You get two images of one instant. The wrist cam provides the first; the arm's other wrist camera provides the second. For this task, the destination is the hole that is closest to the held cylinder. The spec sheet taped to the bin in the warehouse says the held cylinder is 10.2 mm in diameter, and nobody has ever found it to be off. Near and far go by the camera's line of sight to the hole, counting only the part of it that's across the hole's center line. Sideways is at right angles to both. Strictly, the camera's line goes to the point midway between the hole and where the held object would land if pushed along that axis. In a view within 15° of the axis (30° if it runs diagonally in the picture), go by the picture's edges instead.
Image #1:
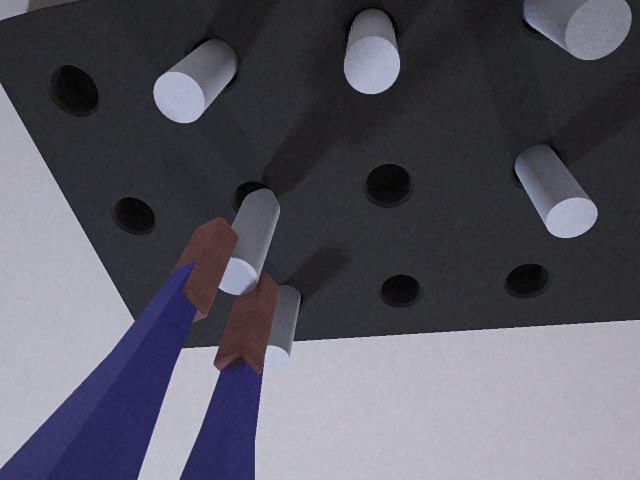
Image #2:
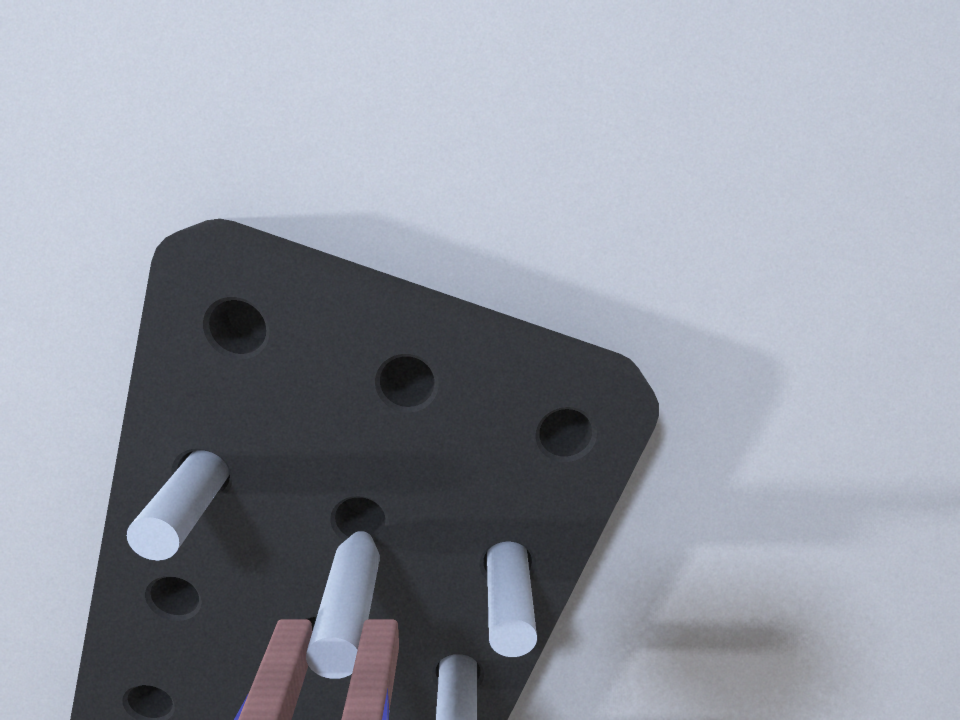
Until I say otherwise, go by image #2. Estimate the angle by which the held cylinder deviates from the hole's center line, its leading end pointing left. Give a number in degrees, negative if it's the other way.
+1.0
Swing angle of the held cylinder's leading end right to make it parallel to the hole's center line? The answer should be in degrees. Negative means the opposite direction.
+1.0
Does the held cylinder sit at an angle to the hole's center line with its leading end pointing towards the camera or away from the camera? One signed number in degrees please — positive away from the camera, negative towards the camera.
-0.1
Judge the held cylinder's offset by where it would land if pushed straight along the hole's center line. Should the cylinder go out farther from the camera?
No
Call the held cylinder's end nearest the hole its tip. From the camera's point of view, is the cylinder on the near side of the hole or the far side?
The far side.
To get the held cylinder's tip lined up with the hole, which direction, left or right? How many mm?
left, 2 mm
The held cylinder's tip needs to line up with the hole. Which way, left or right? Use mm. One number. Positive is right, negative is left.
-2
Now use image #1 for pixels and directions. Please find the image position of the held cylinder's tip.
(265, 197)
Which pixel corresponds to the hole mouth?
(254, 201)
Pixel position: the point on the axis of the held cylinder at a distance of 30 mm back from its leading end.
(240, 261)
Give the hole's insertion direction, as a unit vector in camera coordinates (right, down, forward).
[0.09, -0.57, 0.81]
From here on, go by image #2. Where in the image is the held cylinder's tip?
(361, 540)
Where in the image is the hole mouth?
(359, 521)
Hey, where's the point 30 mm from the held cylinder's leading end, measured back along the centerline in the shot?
(338, 636)
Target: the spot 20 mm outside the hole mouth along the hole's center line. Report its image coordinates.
(343, 577)
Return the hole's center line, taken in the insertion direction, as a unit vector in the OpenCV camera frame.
[-0.01, -0.35, 0.94]
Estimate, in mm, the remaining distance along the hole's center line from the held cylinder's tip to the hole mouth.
2 mm
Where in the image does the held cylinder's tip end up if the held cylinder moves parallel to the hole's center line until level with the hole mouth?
(362, 536)
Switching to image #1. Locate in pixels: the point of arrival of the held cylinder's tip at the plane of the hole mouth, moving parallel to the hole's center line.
(266, 194)
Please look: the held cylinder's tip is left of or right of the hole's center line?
right
